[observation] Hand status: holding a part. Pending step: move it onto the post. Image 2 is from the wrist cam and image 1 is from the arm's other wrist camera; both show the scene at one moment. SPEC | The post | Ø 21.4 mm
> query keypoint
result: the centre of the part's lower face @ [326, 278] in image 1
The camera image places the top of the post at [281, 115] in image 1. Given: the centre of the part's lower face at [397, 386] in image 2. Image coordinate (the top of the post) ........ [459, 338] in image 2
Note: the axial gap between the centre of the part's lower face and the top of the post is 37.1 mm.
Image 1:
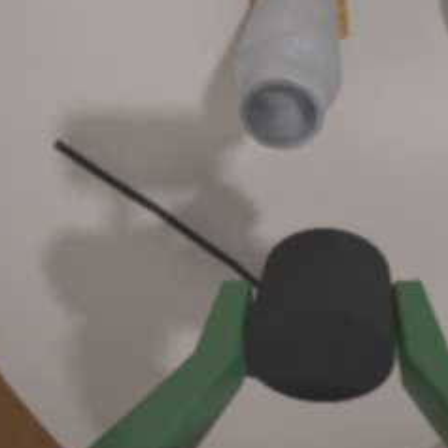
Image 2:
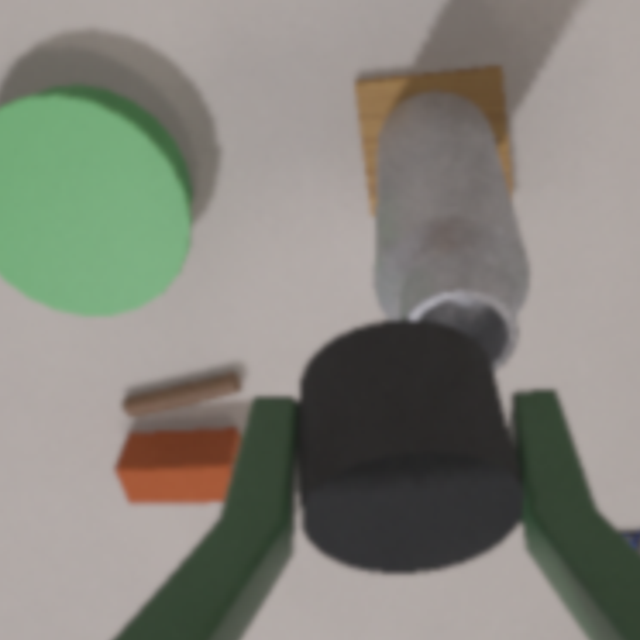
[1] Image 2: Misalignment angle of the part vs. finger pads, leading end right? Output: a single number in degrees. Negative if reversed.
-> -4
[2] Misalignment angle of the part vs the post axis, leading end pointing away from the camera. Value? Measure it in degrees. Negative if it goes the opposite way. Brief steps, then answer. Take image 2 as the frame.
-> Leading end at [397, 386]
20 mm back along its center line: [411, 499]
If it were straight, that would be at [398, 482]
The difference has a component of 19.2 px away from the camera
At about 5.7 px/mm, that's 19.2 / 5.7 = 3.4 mm
Its back end leans asin(3.4 / 20) = 10° that way, so its leading end points toward the camera
So: -10
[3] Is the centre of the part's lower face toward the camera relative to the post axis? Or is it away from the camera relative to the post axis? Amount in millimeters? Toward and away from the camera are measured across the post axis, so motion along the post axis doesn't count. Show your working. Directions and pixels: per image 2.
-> Image 2: leading end at [397, 386], post at [459, 338]
Image 1: leading end at [326, 278], post at [281, 115]
Let g be the gap along the axis, d the offset away from image 2's camera, and s the offset to the right in image 2
s ≈ -10.1 mm
In image 2 it looks 5.9 mm out along the axis: 0.57 g + 0.82 d + 0.04 s = 5.9
In image 1 it looks 32.7 mm out along the axis: 0.53 g - 0.83 d + 0.17 s = 32.7
Solving: g = 36.9 mm, d = -17.9 mm
So: Toward, 17.9 mm
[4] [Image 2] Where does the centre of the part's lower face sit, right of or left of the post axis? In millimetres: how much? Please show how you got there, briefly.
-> Leading end at [397, 386], post at [459, 338]
Gap along the axis ≈ 37.1 mm
Pushed straight on, it lands at [395, 258]
Its miss has a component of 58.2 px left
Scale that way ≈ 5.74 px/mm
Offset = 58.2 / 5.74 = 10.1 mm
So: Left, 10.1 mm
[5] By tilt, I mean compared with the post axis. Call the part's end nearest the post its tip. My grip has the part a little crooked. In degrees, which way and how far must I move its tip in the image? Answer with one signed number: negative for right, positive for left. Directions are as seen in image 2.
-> -4°
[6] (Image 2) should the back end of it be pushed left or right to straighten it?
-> left
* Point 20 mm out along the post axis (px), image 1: [275, 164]
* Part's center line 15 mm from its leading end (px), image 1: [321, 328]
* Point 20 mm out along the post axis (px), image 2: [468, 405]
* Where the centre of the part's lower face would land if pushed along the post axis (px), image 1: [325, 171]
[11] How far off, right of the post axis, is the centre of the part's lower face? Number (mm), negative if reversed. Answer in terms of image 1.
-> 12.1
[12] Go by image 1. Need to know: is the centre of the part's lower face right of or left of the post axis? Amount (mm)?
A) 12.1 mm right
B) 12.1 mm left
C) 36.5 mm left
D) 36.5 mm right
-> A
